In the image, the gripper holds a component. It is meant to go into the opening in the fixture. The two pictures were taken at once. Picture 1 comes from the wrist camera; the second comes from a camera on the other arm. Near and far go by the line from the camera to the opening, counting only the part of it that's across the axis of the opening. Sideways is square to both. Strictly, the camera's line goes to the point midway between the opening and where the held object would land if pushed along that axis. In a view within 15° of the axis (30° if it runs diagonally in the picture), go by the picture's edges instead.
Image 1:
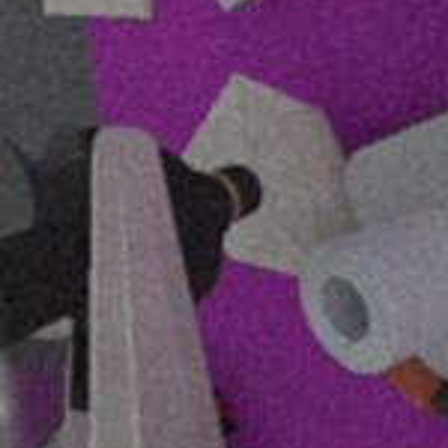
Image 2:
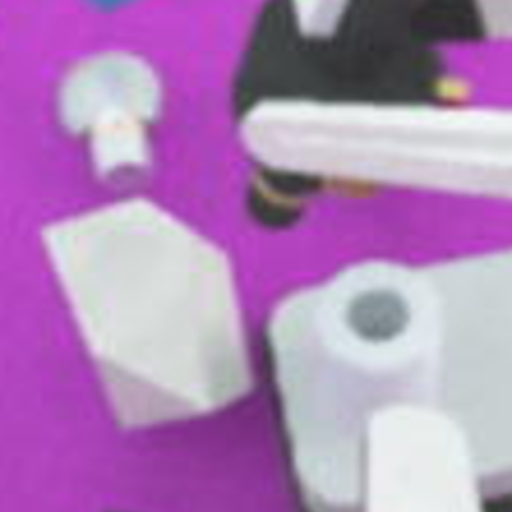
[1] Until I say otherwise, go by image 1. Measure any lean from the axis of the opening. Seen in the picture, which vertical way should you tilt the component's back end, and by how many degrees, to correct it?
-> Up, 6°

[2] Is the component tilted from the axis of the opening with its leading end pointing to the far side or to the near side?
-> far side

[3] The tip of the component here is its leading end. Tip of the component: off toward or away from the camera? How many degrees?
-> Away, 19°

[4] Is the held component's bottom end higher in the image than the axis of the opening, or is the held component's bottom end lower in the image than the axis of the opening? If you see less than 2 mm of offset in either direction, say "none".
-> higher

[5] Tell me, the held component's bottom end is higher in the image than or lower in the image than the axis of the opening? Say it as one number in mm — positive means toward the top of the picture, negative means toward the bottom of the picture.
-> 28

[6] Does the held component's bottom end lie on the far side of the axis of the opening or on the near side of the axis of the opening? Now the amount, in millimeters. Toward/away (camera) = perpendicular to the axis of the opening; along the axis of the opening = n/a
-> far side, 14 mm

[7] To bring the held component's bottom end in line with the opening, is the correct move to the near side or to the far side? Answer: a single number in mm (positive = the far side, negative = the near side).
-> -14
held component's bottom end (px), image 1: (240, 189)
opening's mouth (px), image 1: (343, 308)
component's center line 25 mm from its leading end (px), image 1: (169, 219)
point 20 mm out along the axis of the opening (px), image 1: (259, 344)
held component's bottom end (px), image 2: (271, 207)
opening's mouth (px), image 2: (378, 314)
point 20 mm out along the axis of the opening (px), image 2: (378, 250)
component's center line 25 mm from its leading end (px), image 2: (308, 128)
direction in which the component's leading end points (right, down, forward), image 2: [-0.36, 0.52, 0.78]
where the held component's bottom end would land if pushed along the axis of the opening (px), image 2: (272, 214)
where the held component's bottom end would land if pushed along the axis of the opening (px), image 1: (247, 187)
